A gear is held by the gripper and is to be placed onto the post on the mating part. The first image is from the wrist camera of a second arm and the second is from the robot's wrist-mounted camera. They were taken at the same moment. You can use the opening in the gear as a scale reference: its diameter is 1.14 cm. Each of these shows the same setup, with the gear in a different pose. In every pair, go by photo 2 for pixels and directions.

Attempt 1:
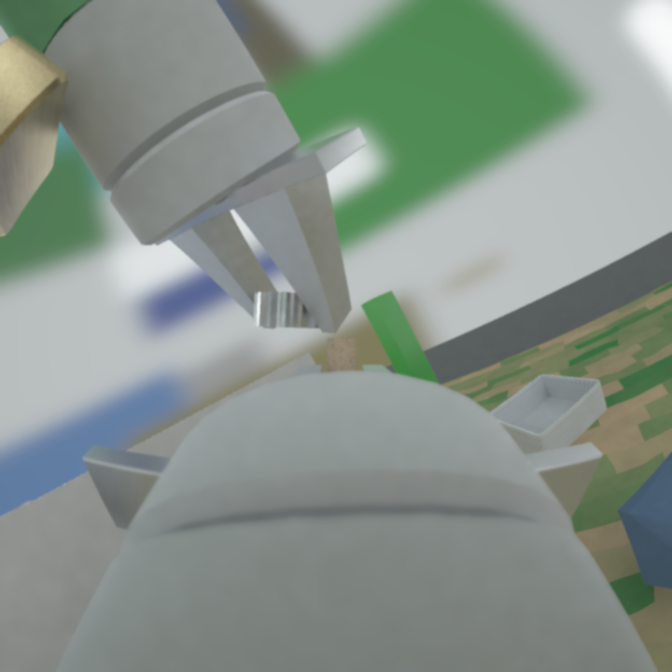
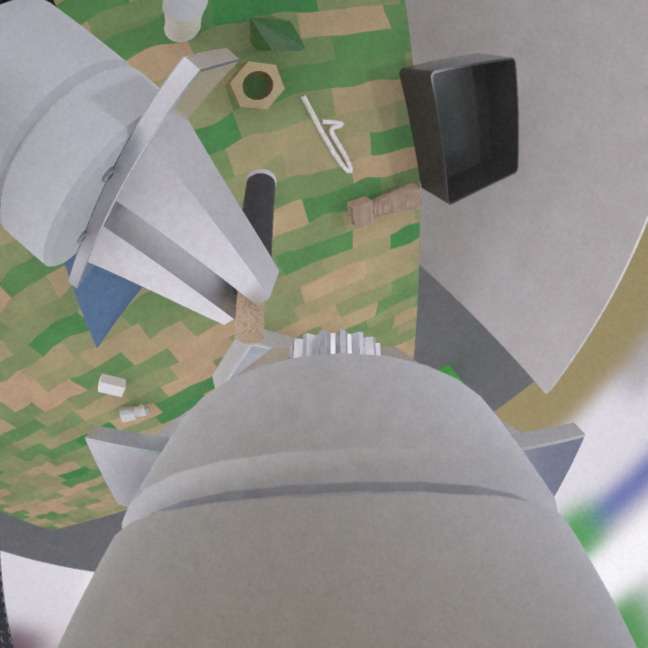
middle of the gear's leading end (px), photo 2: [334, 348]
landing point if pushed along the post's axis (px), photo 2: [334, 336]
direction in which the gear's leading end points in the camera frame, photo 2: [0.00, -0.90, 0.43]

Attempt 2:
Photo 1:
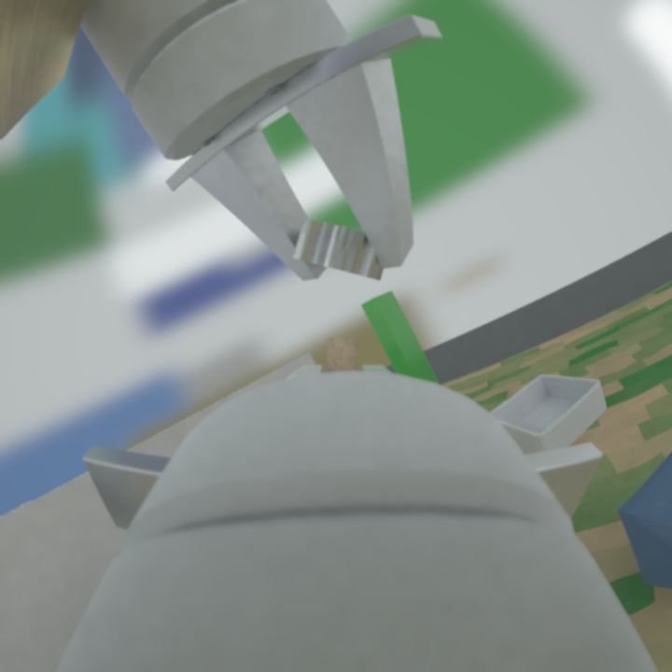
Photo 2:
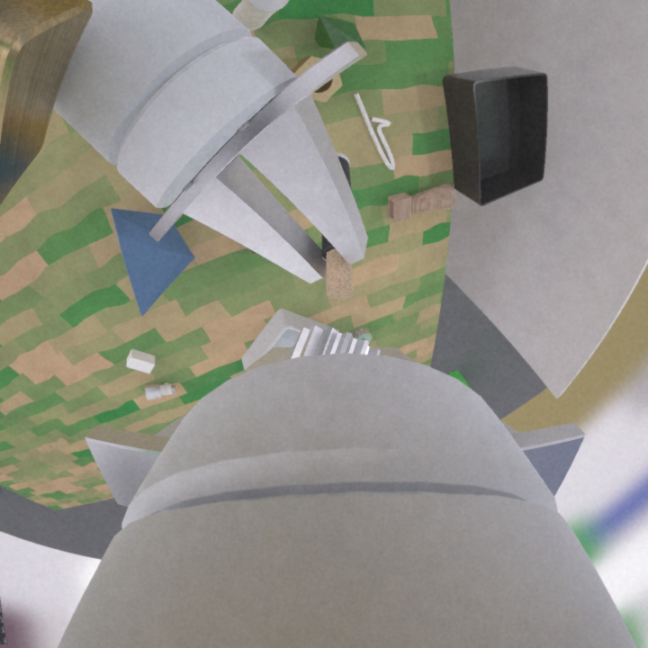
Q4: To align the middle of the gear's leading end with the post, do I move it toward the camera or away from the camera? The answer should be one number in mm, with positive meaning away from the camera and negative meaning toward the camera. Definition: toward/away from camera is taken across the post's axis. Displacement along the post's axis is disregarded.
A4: 3.2
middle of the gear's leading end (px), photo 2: [341, 348]
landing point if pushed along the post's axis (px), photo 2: [339, 289]
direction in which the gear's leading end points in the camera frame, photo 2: [0.33, -0.86, 0.40]

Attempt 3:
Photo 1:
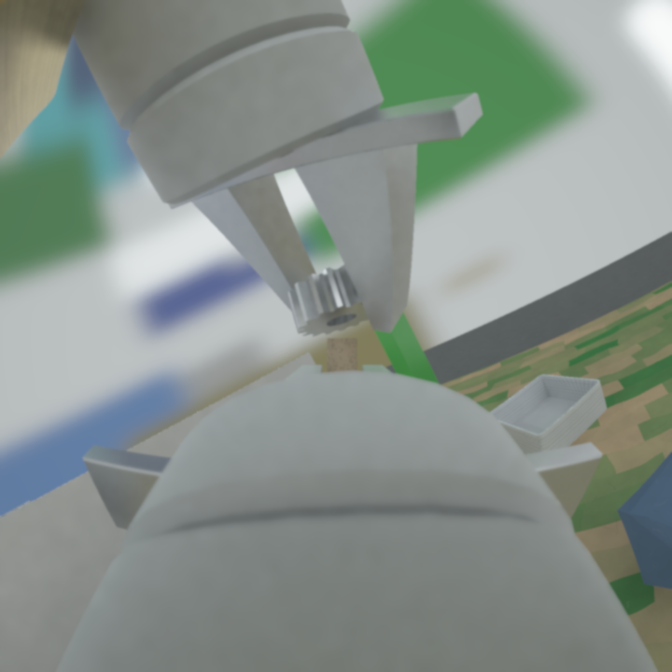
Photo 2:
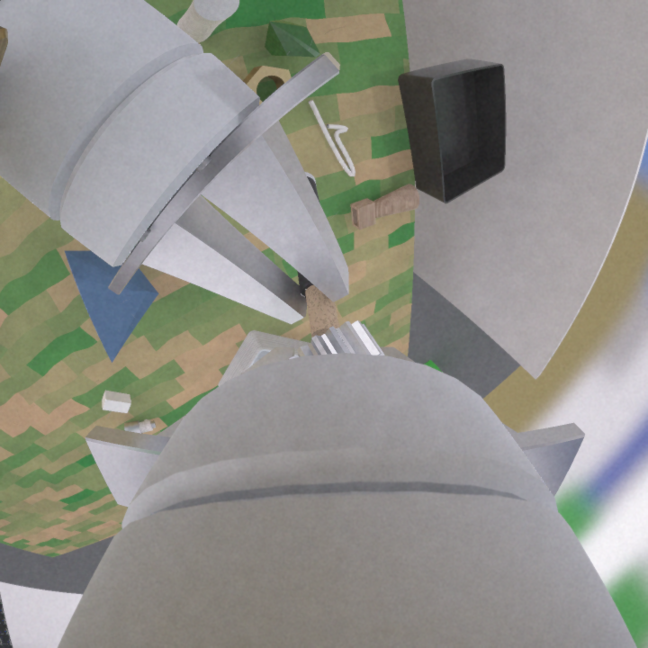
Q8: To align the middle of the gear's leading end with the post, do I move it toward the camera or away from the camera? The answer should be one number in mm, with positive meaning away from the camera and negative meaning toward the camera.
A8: 1.8
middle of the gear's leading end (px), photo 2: [325, 349]
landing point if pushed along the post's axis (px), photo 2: [323, 332]
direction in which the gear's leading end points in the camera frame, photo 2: [-0.49, -0.78, 0.39]

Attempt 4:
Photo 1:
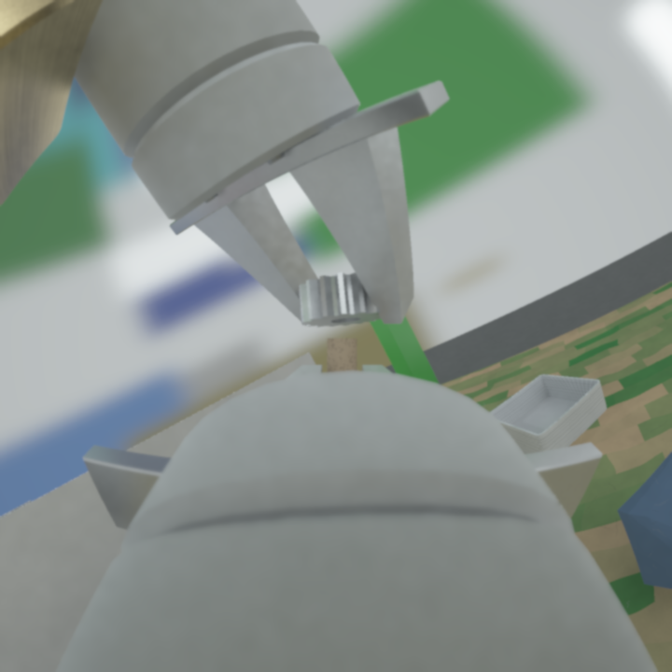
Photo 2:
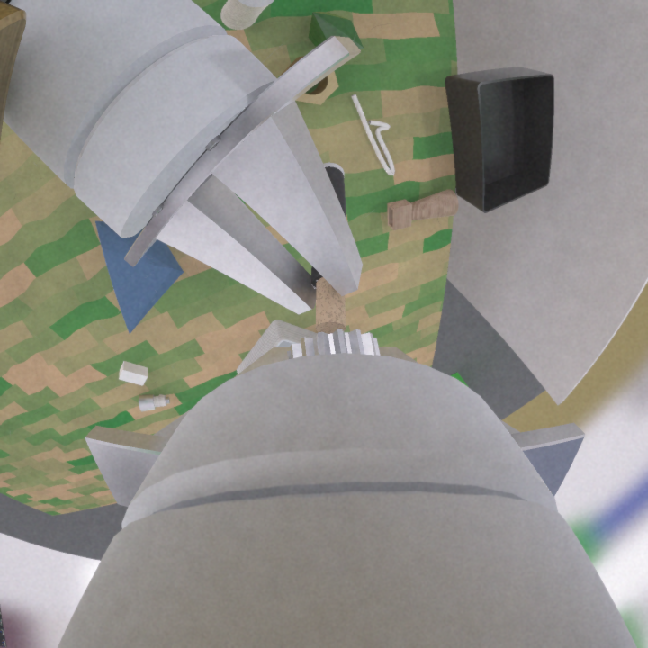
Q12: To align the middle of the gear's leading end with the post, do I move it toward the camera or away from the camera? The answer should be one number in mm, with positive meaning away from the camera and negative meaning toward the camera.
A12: -2.7
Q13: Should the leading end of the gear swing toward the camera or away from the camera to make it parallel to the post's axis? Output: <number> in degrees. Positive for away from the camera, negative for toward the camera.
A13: 0
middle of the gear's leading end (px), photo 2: [332, 348]
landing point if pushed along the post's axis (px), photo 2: [332, 331]
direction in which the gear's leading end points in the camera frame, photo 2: [-0.13, -0.90, 0.43]
